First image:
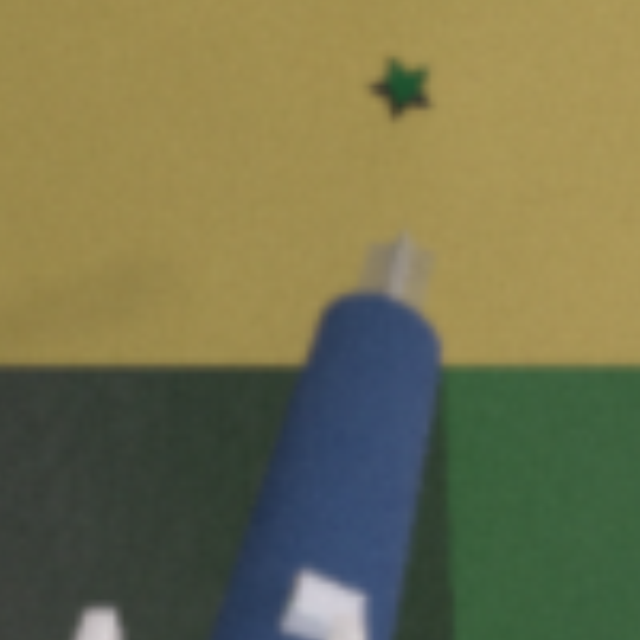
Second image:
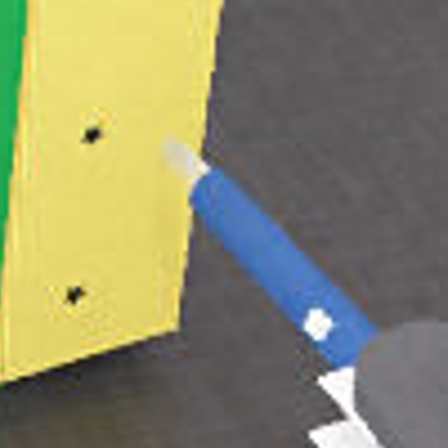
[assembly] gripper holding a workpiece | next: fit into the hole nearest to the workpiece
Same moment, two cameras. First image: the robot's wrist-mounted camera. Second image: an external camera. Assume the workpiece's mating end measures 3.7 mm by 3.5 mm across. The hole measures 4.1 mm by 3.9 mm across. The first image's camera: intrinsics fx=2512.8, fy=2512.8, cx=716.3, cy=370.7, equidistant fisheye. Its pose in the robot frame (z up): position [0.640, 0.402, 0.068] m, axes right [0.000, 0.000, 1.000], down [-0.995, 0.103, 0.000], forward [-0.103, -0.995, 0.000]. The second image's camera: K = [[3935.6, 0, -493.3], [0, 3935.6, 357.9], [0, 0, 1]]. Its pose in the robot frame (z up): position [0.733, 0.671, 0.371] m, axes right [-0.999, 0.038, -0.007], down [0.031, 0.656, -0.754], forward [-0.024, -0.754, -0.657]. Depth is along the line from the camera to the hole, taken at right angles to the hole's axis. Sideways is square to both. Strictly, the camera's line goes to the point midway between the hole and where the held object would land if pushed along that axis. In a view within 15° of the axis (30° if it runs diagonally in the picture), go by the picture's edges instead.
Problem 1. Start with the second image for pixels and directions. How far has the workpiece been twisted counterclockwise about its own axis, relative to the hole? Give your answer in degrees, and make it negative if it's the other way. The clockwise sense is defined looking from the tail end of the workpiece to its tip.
-27
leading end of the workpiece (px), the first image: (402, 256)
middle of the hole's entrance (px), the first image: (402, 88)
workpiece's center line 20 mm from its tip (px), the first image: (356, 431)
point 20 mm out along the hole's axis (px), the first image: (356, 234)
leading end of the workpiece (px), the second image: (167, 145)
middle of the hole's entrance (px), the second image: (93, 134)
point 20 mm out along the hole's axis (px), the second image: (171, 221)
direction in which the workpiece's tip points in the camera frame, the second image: [-0.40, -0.60, 0.69]
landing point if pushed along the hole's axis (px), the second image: (142, 118)
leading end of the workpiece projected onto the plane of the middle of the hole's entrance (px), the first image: (414, 209)

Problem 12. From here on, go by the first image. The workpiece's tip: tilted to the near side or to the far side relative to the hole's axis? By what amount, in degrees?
0°
